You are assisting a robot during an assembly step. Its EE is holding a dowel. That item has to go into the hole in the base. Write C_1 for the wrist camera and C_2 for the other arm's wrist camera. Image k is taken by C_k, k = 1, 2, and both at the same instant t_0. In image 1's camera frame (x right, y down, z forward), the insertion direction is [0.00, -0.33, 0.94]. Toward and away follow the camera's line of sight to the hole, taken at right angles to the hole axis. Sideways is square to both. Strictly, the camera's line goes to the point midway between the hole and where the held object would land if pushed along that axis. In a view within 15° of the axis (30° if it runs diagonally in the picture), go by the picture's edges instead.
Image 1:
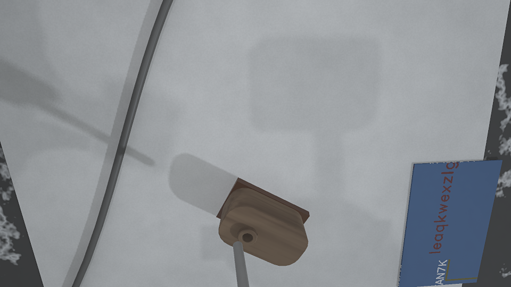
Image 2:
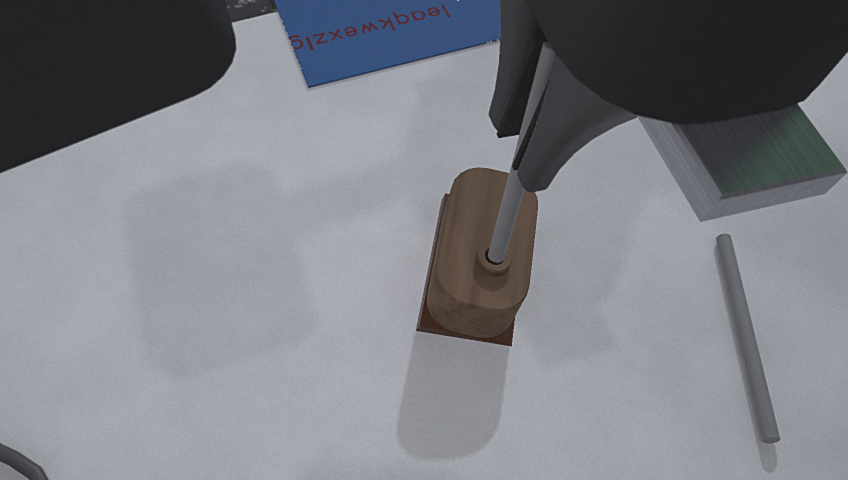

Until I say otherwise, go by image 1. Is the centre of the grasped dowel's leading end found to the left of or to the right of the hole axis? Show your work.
Tip at (237, 244), hole at (247, 238)
Gap along the axis ≈ 8.1 mm
Pushed straight in, it lands at (238, 232)
Its miss has a component of 8.9 px to the left
Scale that way ≈ 2.02 px/mm
Offset = 8.9 / 2.02 = 4.4 mm
=> Left

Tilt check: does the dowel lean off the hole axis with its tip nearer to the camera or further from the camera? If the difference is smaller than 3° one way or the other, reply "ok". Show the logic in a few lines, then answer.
Tip at (237, 244)
20 mm back along its center line: (242, 282)
If it were straight, that would be at (233, 282)
The difference has a component of 0.4 px further from the camera
At about 1.95 px/mm, that's 0.4 / 1.95 = 0.2 mm
Its tail end leans asin(0.2 / 20) = 1° that way, so its tip points nearer to the camera
=> ok

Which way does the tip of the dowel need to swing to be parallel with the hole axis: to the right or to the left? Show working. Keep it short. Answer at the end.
Tip at (237, 244)
20 mm back along its center line: (242, 282)
If it were straight, that would be at (233, 282)
The difference has a component of 9.0 px to the right
At about 2.61 px/mm, that's 9.0 / 2.61 = 3.4 mm
Its tail end leans asin(3.4 / 20) = 10° that way, so its tip points to the left
=> Right

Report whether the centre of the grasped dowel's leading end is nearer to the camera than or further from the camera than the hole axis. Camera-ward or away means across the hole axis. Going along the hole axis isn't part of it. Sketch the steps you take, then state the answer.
Image 1: tip at (237, 244), hole at (247, 238)
Image 2: tip at (496, 256), hole at (495, 256)
Let g be the gap along the axis, d the offset away from image 1's camera, and s the offset to the right in image 1
s ≈ -4.4 mm
In image 1 it looks 3.0 mm out along the axis: 0.66 g + 0.75 d + 0.02 s = 3.0
In image 2 it looks 0.3 mm across the axis (right is positive): 0.79 d - 0.61 s = 0.3
Solving: g = 8.1 mm, d = -3.0 mm
=> Nearer
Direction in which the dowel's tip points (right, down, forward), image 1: [-0.17, -0.35, 0.92]
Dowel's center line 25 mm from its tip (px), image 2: (515, 187)
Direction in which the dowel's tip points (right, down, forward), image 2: [-0.11, 0.66, 0.74]
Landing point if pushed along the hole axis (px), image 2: (489, 271)
